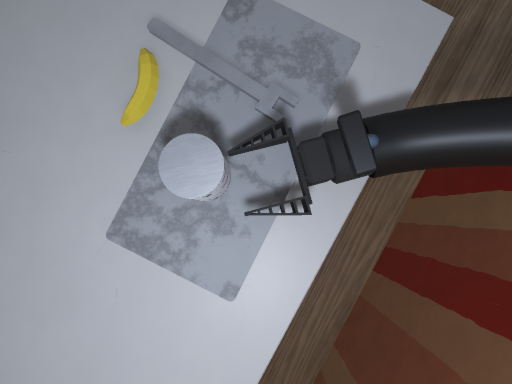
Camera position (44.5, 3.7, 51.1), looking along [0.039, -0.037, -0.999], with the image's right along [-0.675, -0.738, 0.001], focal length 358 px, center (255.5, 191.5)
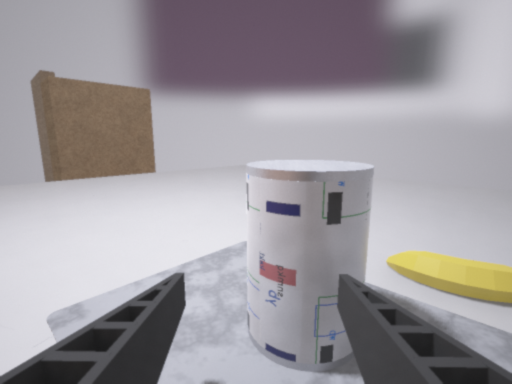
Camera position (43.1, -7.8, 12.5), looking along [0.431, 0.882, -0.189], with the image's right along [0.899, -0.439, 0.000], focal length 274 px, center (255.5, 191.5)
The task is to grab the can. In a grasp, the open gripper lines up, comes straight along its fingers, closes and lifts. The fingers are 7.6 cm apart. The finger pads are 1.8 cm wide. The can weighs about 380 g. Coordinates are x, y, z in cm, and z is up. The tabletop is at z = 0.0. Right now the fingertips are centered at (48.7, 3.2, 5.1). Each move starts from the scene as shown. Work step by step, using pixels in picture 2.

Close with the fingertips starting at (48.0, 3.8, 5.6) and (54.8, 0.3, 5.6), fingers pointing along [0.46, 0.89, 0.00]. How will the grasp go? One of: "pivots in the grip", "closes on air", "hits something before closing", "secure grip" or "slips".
Open fingertips: (243, 279) and (396, 280)
Their height above the table: 5.6 cm
Way in: clear.
Between the pads: nothing. They close 0.3 cm short of it.
Answer: closes on air

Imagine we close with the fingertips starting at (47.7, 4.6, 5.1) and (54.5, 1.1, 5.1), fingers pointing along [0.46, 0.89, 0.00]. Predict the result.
Open fingertips: (232, 282) and (378, 283)
Their height above the table: 5.1 cm
Way in: clear.
The fingers overlap it by 0.3 cm from their tips.
They only catch its edge, so the first finger pushes it aside.
Answer: A finger catches its edge, and pushes it aside.

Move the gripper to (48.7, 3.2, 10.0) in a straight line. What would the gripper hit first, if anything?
Path of the gripper's tip: (261, 289) to (261, 192)
Height above the table: 5.1 cm to 10.0 cm
Nothing is in the way.
Answer: Nothing
